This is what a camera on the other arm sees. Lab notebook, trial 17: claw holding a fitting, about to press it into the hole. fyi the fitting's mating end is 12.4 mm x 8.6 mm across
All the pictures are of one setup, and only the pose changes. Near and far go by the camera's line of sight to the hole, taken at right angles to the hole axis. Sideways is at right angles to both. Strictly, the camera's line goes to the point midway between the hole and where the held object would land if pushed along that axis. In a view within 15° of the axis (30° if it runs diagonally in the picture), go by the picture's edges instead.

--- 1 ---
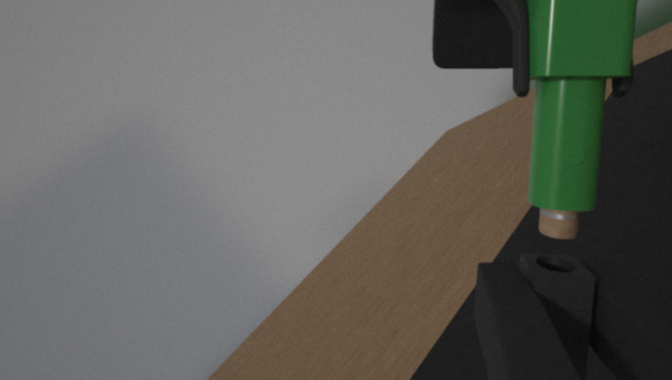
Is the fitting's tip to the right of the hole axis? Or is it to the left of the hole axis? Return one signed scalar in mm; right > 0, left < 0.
0.0
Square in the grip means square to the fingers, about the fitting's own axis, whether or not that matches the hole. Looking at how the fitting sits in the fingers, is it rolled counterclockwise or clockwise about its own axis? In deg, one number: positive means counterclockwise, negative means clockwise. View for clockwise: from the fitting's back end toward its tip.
0
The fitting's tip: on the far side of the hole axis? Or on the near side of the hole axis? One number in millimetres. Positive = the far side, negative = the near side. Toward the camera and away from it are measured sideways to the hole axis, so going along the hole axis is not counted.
0.0
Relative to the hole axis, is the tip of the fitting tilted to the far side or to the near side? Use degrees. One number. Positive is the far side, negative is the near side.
0
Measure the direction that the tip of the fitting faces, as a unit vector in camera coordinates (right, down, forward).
[-0.01, 0.99, 0.16]

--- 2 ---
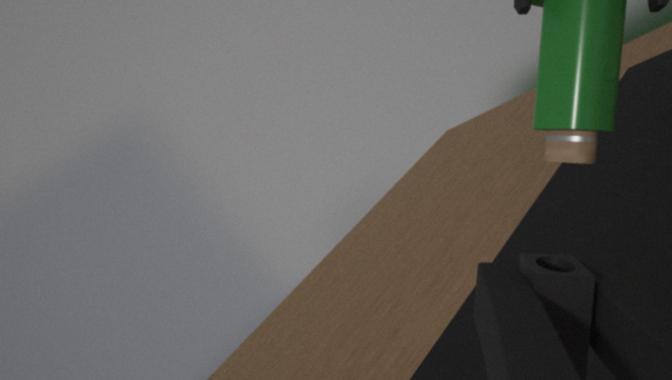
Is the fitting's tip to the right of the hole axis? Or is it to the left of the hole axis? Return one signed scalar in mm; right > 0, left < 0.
1.2
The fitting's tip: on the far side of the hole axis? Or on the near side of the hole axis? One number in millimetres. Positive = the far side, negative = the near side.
-5.9
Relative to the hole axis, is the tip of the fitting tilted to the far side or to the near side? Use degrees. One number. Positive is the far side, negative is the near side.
-5
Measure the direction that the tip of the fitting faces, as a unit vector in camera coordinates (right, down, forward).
[-0.06, 1.00, 0.08]

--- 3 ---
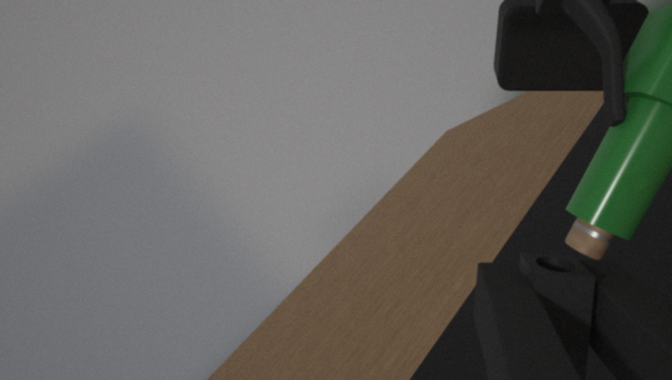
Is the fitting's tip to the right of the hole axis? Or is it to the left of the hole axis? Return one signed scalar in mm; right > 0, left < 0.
5.9
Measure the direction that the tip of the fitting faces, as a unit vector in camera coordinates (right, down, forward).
[-0.39, 0.90, 0.20]

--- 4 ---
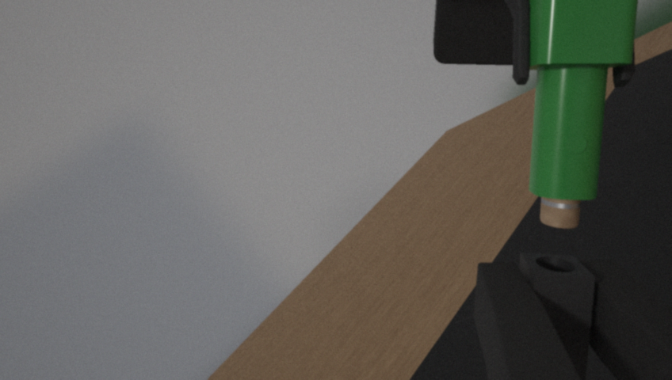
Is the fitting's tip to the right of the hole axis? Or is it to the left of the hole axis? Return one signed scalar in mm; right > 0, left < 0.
0.1
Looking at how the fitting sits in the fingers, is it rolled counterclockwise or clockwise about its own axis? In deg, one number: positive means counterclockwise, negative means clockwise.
0
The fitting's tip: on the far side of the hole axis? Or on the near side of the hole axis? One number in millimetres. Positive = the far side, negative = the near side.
0.1
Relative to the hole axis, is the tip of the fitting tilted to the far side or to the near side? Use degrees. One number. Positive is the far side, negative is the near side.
0
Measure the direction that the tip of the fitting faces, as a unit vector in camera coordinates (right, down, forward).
[-0.01, 0.99, 0.16]

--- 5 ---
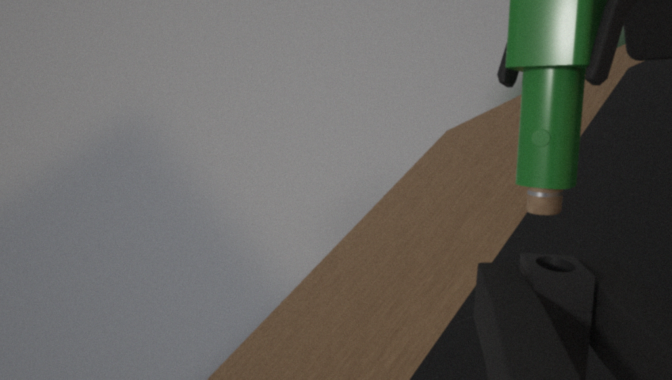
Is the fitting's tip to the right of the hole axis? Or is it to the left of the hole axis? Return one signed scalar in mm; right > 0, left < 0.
-3.7
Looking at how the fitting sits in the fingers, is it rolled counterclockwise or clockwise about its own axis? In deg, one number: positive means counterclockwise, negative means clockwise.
20
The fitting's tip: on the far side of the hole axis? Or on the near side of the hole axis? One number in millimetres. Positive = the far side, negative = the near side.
11.9
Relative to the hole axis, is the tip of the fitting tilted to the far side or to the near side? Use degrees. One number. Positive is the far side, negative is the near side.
-1
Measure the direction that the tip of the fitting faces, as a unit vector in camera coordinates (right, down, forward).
[-0.02, 0.99, 0.14]

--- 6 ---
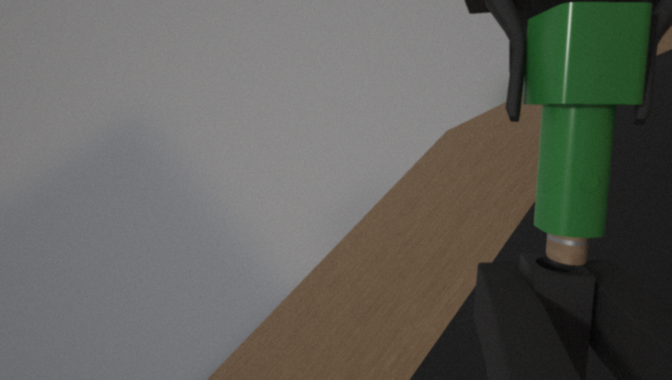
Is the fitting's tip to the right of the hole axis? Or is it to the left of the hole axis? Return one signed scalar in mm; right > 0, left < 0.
2.3
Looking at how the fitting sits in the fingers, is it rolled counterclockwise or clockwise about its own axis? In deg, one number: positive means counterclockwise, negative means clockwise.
26
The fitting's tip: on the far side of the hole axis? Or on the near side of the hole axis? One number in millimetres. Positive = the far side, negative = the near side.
-0.2
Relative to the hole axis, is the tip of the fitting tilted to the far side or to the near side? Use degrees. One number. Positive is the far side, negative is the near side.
-1
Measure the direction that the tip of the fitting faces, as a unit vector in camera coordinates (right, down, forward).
[-0.01, 0.99, 0.14]

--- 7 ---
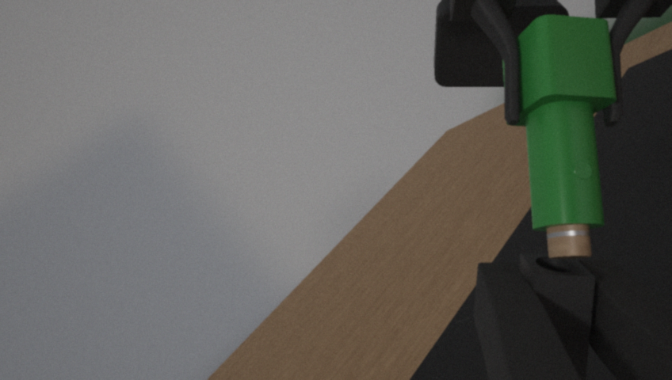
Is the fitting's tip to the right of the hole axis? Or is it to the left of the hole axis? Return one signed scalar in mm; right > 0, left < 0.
3.2
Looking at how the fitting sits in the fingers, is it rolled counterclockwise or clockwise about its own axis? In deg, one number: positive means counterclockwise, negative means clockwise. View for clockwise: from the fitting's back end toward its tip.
15
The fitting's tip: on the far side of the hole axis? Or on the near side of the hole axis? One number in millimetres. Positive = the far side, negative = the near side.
-0.2
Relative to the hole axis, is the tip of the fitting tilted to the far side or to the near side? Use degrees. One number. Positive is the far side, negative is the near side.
-20
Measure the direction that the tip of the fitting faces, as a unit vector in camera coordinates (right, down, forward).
[-0.02, 0.98, -0.21]

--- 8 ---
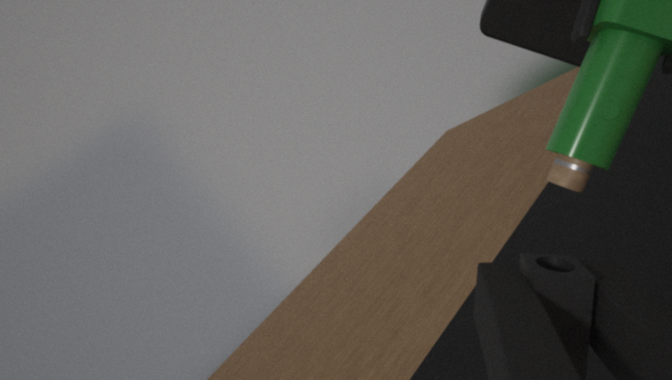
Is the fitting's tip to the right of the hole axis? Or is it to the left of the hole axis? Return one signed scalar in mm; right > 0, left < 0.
0.6
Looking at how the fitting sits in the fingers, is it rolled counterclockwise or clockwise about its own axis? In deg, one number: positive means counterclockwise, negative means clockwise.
0
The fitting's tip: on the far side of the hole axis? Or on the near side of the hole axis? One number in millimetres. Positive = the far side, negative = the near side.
5.4
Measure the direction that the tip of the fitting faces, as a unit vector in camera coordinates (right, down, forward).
[-0.33, 0.93, 0.17]
